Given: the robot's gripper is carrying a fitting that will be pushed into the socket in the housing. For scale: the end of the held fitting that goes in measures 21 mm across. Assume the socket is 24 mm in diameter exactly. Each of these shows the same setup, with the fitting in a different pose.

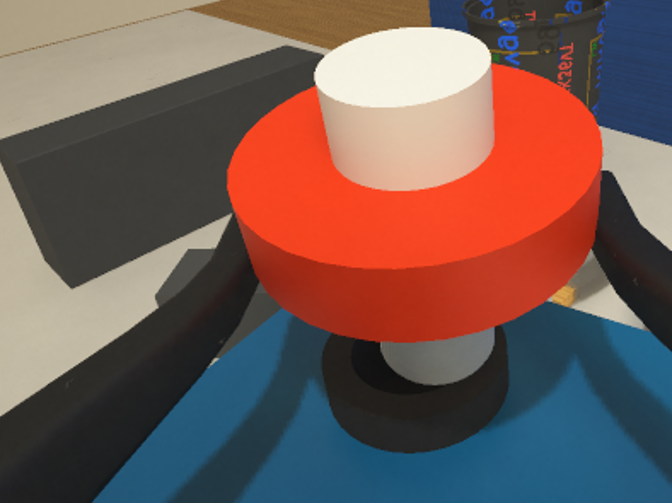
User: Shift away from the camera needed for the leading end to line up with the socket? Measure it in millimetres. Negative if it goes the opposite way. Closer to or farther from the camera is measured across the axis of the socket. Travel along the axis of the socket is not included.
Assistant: 3
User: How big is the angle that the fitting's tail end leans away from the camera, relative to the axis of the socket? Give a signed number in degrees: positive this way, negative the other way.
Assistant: -8
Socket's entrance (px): [413, 347]
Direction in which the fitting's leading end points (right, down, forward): [0.10, 0.80, 0.60]

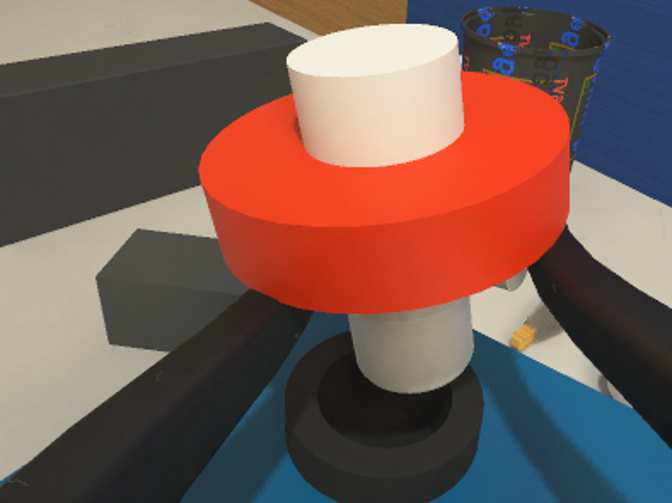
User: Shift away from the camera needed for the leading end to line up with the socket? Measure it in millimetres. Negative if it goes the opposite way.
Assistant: -4
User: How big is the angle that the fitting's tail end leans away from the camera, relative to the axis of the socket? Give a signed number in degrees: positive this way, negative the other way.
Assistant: 1
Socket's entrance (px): [385, 392]
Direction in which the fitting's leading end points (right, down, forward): [0.10, 0.87, 0.48]

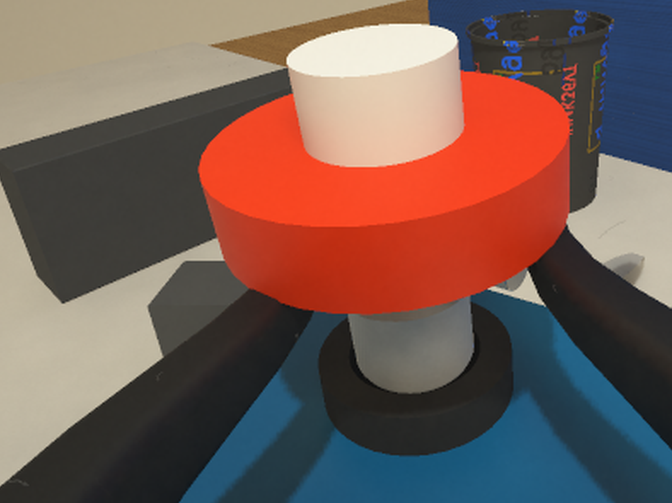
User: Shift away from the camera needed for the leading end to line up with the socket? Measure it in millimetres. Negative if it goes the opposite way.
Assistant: 2
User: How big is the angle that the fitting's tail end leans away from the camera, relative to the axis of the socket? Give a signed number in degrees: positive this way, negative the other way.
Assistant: -3
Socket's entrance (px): [414, 348]
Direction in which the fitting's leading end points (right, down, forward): [0.10, 0.87, 0.48]

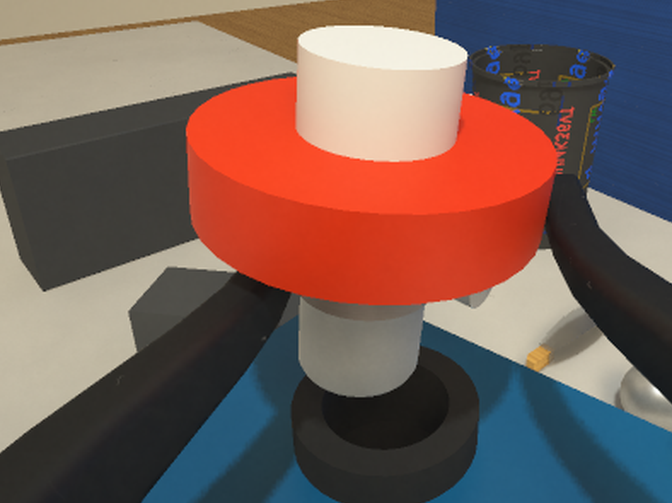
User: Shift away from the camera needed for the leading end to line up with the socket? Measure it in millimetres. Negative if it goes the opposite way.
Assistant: 2
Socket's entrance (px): [385, 400]
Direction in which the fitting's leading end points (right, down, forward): [-0.11, 0.89, 0.44]

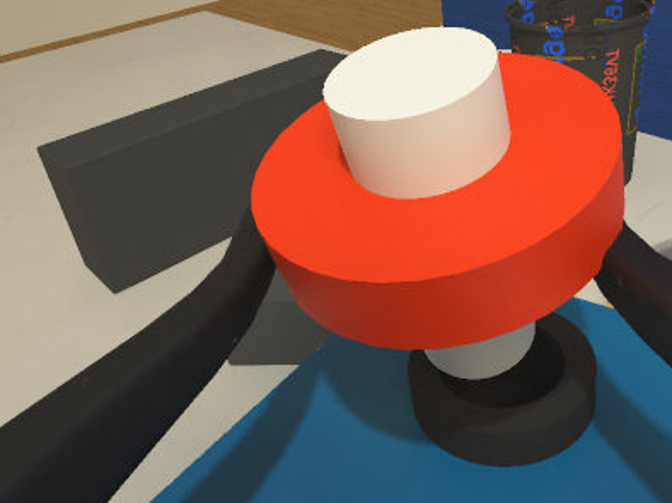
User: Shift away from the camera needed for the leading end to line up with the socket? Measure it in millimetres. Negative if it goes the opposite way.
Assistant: 0
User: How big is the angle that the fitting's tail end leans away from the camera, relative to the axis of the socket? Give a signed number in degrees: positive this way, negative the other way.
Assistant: -10
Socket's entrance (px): [500, 359]
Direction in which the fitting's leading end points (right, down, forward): [0.22, 0.76, 0.61]

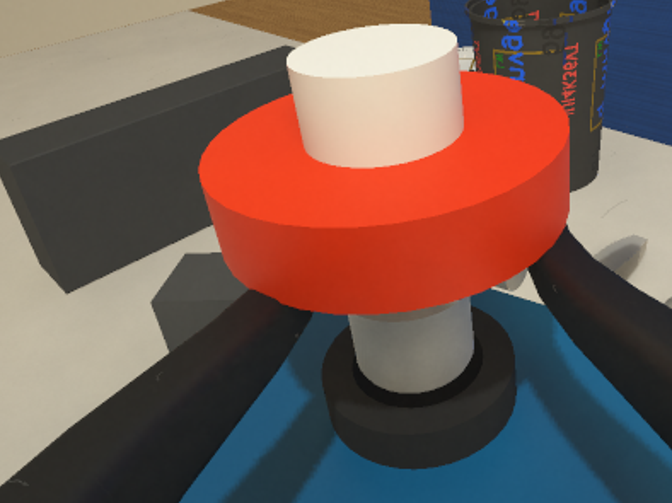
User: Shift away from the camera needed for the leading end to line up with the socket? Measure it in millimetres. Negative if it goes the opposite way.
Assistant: 1
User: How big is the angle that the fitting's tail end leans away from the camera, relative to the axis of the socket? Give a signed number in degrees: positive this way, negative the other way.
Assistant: 0
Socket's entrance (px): [417, 358]
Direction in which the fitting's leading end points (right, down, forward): [0.10, 0.87, 0.48]

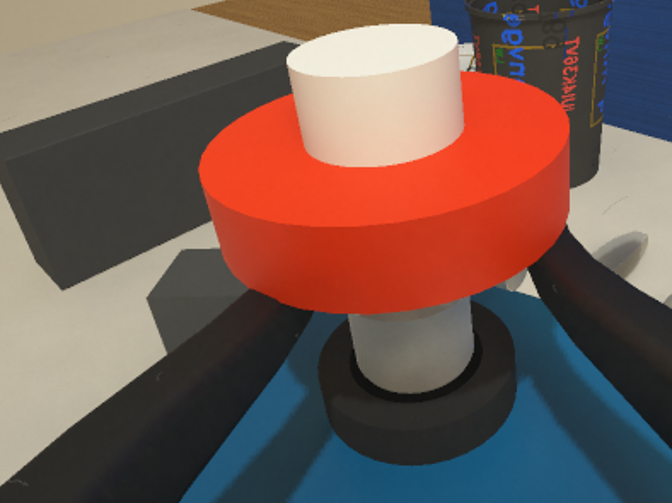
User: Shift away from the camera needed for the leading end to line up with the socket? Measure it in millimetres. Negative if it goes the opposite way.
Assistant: 0
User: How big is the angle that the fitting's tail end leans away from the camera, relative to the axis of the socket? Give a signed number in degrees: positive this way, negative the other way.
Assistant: 0
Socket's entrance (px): [415, 352]
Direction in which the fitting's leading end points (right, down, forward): [0.10, 0.87, 0.48]

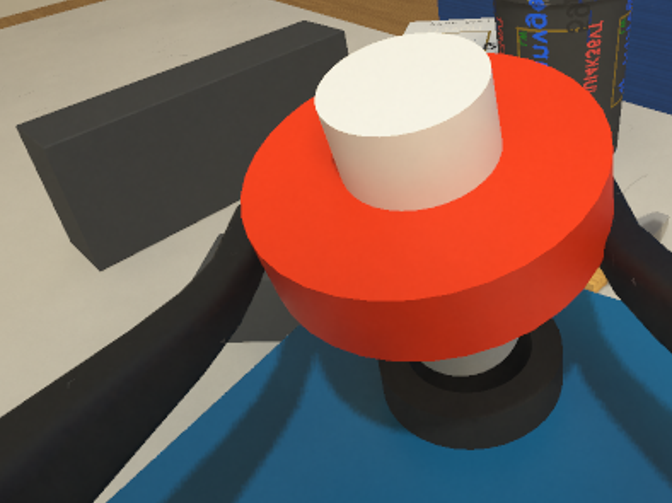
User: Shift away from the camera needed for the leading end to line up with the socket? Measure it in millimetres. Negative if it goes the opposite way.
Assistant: 1
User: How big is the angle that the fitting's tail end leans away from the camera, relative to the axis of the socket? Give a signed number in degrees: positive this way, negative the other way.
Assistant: -10
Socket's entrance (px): [468, 344]
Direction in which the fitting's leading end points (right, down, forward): [0.19, 0.72, 0.67]
